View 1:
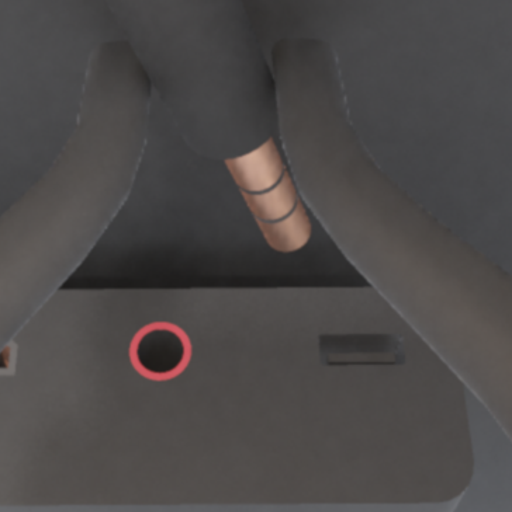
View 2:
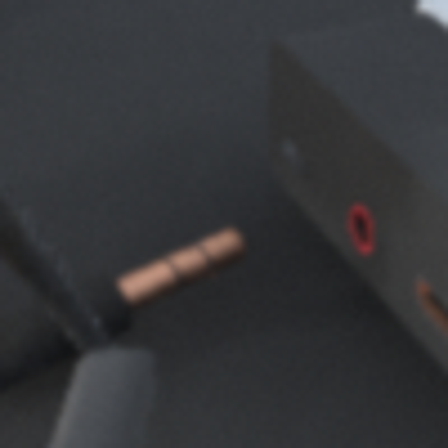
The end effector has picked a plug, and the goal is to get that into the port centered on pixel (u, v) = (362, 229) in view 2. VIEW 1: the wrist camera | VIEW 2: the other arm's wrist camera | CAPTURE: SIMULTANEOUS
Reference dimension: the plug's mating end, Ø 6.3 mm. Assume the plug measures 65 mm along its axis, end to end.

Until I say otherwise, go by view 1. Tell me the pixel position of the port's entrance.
[160, 350]

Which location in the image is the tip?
[289, 233]

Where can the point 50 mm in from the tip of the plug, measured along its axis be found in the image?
[178, 8]

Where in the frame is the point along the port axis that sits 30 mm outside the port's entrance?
[149, 254]

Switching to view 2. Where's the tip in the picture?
[238, 244]

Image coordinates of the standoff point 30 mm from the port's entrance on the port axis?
[214, 266]

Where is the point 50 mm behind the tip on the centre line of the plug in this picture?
[21, 344]

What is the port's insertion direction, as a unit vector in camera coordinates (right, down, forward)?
[0.90, -0.26, 0.34]

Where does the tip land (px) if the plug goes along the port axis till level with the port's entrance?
[318, 224]

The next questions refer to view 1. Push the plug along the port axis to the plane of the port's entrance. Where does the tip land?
[283, 290]

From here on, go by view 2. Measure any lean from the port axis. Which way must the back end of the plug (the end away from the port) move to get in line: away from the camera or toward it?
Away from the camera

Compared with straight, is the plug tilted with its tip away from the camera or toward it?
It's tilted with its tip away from the camera.

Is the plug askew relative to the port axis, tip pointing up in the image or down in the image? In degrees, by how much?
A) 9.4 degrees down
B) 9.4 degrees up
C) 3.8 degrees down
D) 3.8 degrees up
B

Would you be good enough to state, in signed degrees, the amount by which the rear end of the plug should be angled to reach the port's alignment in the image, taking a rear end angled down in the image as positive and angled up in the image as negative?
-9.4°

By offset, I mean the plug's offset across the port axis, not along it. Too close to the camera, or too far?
Too far.

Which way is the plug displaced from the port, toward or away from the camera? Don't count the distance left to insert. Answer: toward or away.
away
